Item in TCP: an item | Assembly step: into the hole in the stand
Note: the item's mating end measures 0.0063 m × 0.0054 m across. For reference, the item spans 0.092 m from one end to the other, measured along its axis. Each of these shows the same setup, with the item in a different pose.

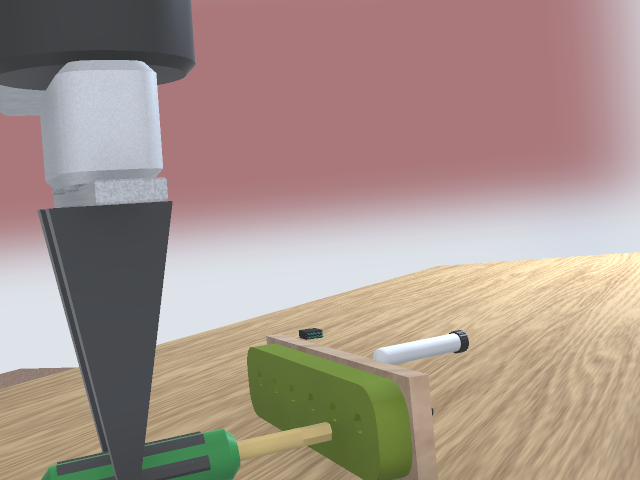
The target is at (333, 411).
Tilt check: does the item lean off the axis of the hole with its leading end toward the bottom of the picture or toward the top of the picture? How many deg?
Up, 2°

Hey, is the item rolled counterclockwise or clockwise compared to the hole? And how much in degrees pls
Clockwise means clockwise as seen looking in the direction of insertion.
Clockwise, 2°

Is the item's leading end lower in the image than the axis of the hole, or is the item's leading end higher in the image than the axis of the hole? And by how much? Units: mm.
Lower, 6 mm

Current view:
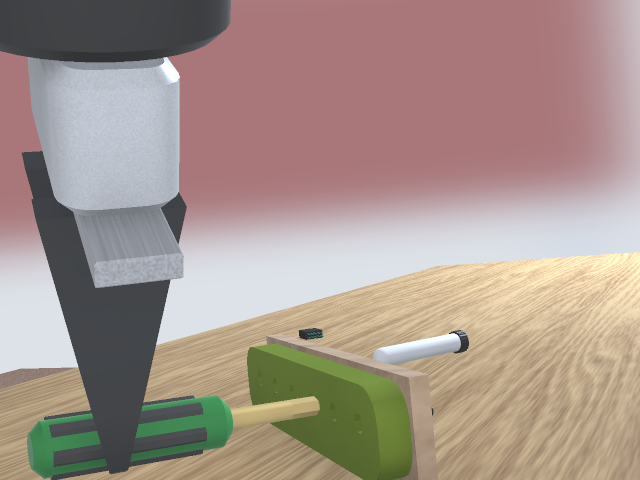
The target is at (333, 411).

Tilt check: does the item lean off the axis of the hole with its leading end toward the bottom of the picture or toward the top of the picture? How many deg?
0°

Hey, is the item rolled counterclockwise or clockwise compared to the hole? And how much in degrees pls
Clockwise, 20°

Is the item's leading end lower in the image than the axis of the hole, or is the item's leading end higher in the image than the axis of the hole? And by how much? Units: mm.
Higher, 3 mm

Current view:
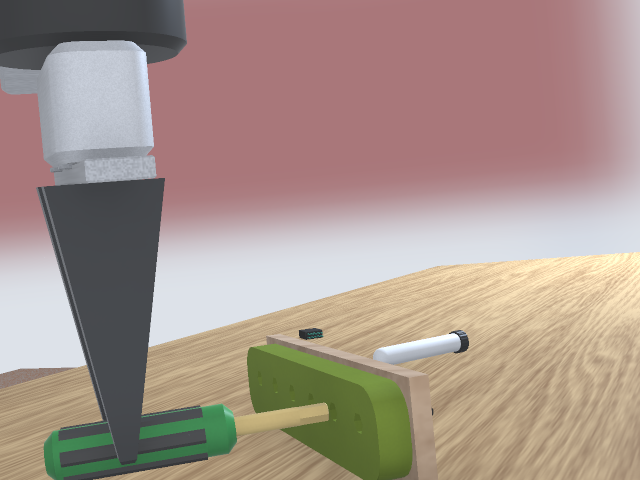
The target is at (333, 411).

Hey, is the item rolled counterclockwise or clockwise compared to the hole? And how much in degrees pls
Clockwise, 4°

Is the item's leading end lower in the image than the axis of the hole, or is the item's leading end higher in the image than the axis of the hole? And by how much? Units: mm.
0 mm

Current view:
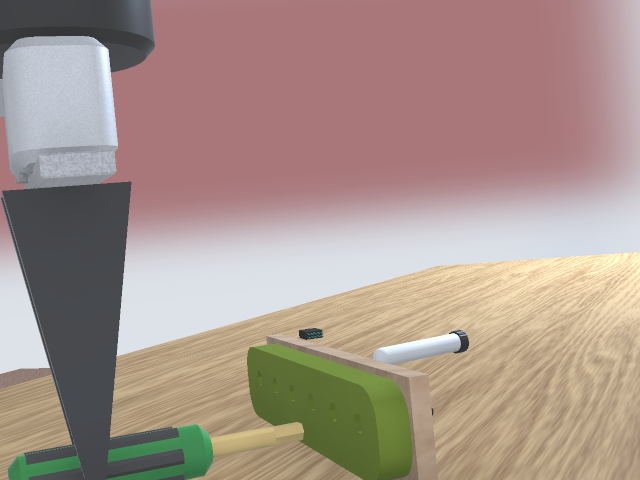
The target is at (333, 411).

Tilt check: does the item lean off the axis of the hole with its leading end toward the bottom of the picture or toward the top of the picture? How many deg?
Up, 1°

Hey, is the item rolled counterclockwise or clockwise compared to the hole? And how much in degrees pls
0°

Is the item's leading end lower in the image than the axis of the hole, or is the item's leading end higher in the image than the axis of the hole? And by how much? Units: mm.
Lower, 4 mm

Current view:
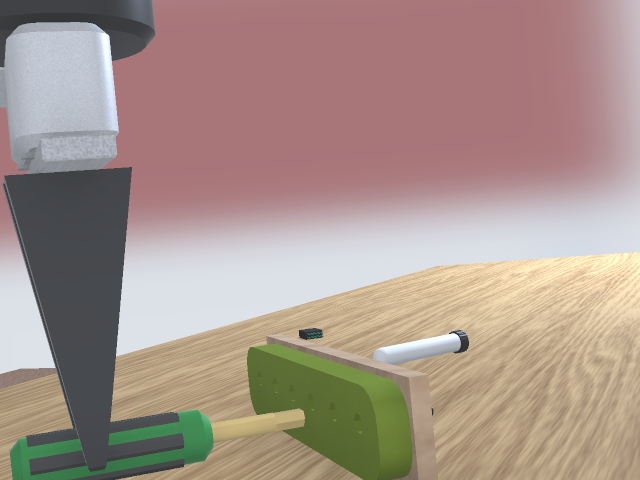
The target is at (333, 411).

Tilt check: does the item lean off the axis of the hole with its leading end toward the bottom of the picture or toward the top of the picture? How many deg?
0°

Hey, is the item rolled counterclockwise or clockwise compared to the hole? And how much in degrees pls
0°

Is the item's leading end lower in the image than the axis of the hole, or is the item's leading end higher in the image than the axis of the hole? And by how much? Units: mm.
0 mm

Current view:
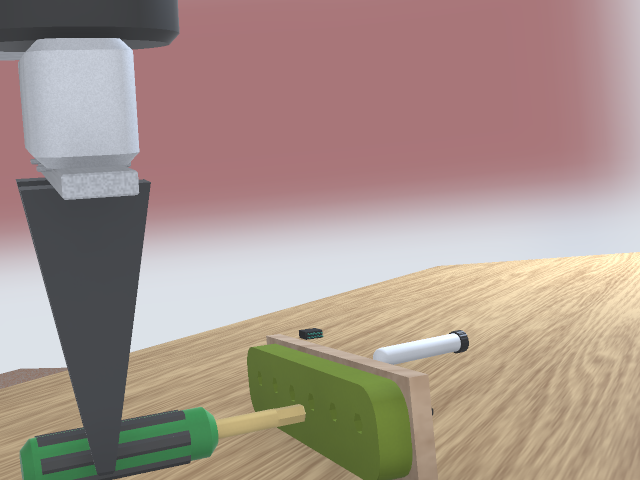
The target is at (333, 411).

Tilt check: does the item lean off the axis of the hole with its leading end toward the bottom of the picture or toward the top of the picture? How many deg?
Up, 1°

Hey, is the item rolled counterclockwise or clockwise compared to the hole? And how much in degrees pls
0°

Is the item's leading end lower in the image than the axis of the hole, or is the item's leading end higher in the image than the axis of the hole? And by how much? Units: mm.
Higher, 2 mm

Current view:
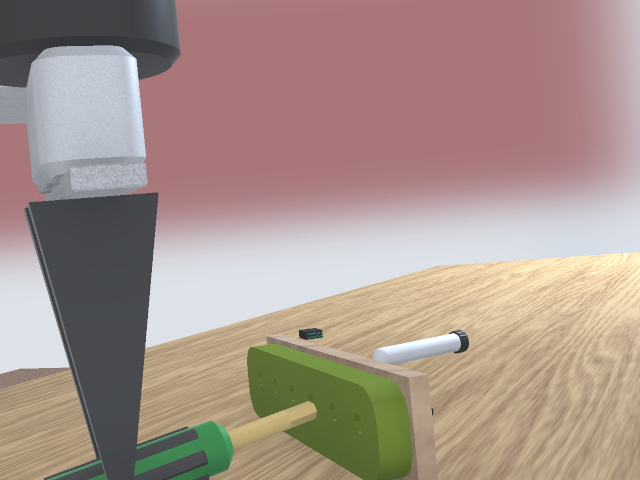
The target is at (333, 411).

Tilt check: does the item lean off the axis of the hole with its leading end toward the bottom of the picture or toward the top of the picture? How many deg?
Up, 10°

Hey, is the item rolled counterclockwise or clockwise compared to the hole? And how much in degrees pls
Clockwise, 5°

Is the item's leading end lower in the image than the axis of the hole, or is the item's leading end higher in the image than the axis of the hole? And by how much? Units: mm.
Higher, 2 mm

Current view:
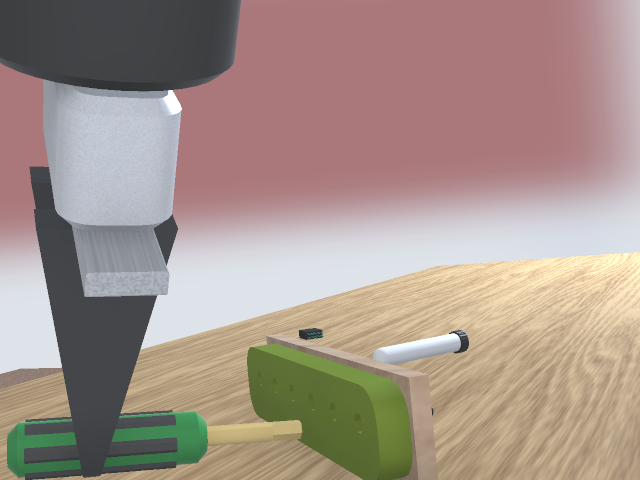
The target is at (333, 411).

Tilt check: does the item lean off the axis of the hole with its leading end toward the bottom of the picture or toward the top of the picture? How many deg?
Down, 6°

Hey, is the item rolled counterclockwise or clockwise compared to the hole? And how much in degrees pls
Clockwise, 9°

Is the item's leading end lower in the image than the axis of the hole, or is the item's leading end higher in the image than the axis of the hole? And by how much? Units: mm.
Lower, 4 mm
